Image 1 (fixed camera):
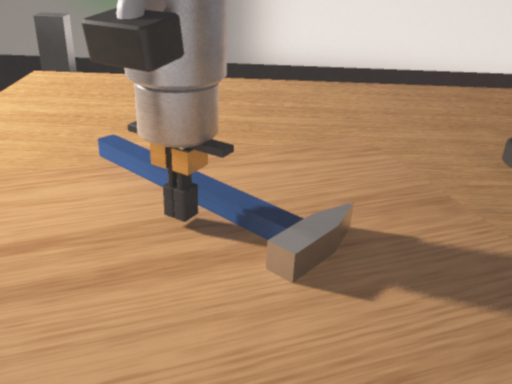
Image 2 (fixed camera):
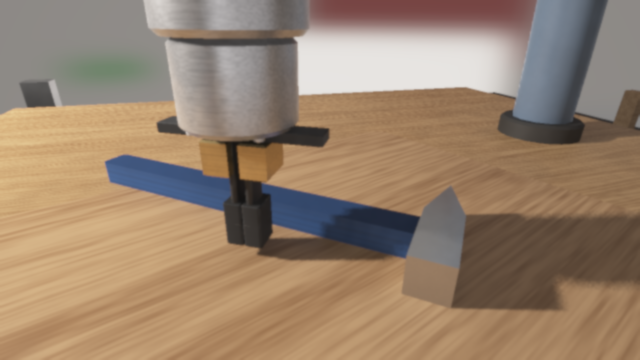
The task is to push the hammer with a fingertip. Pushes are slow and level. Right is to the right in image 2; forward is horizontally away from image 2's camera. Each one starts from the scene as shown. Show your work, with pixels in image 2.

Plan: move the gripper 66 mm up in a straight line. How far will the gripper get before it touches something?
Path of the gripper's tip: [250, 237] to [241, 128]
Height above the table: 8 mm to 74 mm
Nothing is in the way.
Answer: All the way

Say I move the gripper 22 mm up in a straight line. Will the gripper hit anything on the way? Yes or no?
Path of the gripper's tip: [250, 237] to [247, 205]
Height above the table: 8 mm to 30 mm
Nothing is in the way.
Answer: No

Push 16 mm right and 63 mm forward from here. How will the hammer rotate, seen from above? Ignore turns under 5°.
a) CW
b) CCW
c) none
Center of mass: [400, 233]
Path: [250, 237] to [286, 190]
Looking along the push, its line passes 85 mm left of the center of mass.
Pushing on the left turns it clockwise.
Answer: a

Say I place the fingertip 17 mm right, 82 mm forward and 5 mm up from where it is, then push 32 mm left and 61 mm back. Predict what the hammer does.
Center of mass: [400, 233]
Path: [290, 173] to [232, 211]
Looking along the push, its line passes 101 mm right of the center of mass.
Pushing on the right turns it counterclockwise.
Answer: It slides, and turns counterclockwise by about 20° (seen from above).

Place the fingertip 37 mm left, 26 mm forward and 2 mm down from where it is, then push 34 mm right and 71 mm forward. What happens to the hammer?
Center of mass: [400, 233]
Path: [202, 217] to [268, 174]
Looking along the push, its line passes 123 mm left of the center of mass.
Pushing on the left turns it clockwise.
Answer: It slides, and turns clockwise by about 30° (seen from above).

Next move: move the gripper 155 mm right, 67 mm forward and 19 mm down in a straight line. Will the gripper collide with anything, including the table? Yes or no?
Path of the gripper's tip: [250, 237] to [465, 211]
Height above the table: 8 mm to -11 mm
After 27 mm, a finger hits the hammer at [312, 210].
Answer: Yes
